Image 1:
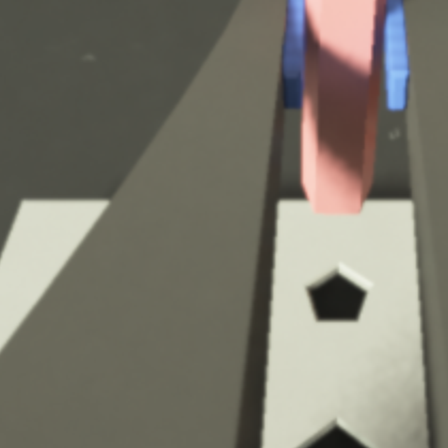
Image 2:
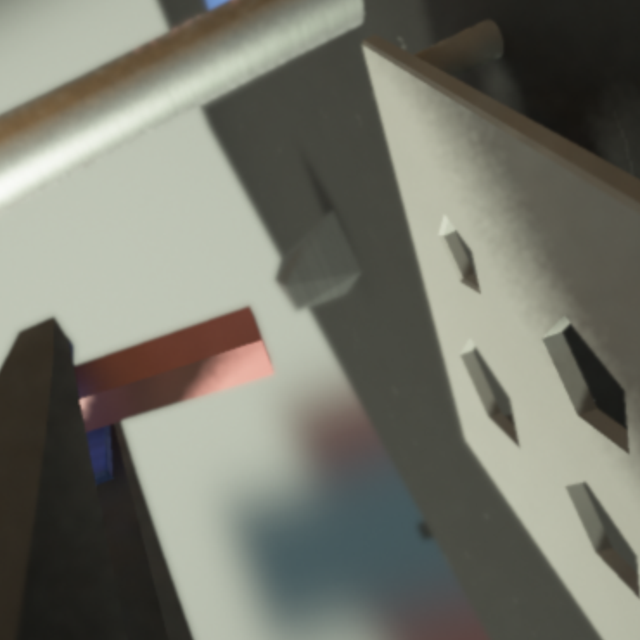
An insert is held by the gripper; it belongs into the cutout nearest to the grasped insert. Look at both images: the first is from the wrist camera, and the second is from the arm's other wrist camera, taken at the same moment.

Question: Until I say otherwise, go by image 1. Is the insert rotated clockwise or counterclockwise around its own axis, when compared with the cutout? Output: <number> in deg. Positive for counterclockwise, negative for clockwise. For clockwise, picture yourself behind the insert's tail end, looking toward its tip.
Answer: 0
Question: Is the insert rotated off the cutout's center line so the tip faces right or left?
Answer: left
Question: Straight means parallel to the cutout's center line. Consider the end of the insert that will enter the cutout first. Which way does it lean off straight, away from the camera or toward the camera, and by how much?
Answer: Toward the camera, 3°
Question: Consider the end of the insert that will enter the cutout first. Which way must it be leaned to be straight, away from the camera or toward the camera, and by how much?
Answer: Away from the camera, 3°
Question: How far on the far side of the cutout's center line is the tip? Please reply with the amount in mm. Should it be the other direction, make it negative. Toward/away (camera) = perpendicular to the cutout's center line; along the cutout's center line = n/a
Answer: -1.1
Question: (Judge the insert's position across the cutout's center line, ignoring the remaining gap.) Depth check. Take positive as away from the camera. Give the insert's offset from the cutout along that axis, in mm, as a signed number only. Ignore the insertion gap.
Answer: -1.1
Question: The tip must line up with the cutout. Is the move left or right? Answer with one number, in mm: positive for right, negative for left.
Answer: 0.0
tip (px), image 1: (337, 190)
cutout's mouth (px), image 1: (338, 294)
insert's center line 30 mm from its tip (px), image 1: (345, 21)
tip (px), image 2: (262, 338)
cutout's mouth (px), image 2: (458, 255)
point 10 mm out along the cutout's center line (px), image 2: (382, 285)
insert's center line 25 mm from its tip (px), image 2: (99, 391)
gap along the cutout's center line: 27.2 mm
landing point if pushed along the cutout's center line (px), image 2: (462, 259)
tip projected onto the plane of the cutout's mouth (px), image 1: (338, 300)
